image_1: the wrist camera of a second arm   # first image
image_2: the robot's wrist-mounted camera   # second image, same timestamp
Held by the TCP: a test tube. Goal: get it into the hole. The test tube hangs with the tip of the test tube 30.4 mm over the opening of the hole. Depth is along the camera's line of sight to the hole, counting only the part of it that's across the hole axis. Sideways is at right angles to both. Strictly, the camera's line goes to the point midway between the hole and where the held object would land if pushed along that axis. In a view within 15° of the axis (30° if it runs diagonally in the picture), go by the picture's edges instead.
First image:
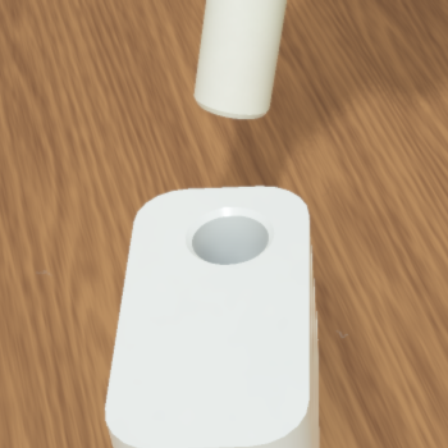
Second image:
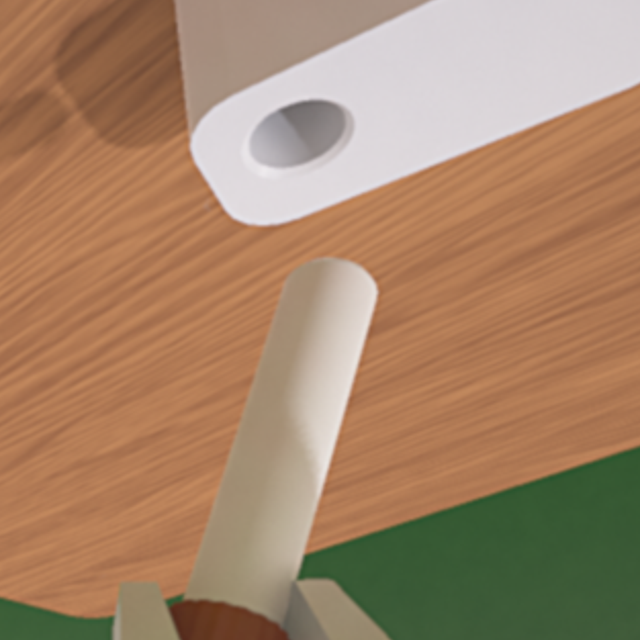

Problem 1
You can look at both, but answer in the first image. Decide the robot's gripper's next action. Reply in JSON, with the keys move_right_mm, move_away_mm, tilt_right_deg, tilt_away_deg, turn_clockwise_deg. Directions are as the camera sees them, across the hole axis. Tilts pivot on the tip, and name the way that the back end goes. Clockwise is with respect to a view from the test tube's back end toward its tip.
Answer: {"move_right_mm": -3.3, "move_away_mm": 2.8, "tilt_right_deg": -15, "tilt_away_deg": -15, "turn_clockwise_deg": 0}
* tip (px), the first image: (231, 107)
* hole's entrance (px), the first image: (229, 235)
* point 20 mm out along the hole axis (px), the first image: (217, 149)
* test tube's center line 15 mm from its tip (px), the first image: (243, 19)
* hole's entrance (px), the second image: (297, 140)
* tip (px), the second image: (331, 286)
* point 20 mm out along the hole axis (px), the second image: (312, 246)
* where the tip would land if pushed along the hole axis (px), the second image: (306, 120)
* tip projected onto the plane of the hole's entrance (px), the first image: (248, 242)
